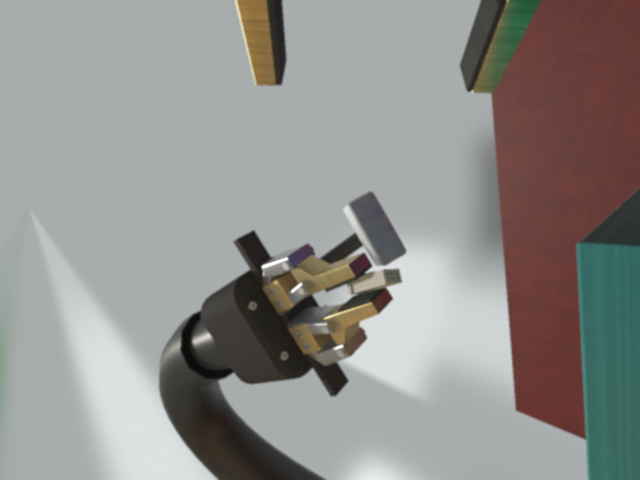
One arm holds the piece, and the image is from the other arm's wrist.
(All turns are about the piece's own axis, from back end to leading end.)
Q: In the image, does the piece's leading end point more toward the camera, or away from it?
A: Toward

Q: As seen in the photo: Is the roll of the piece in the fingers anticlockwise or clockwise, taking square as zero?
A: Clockwise

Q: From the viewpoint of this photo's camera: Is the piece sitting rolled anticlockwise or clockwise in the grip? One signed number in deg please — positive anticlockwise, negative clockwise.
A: -26

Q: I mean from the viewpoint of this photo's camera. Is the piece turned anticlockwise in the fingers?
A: No
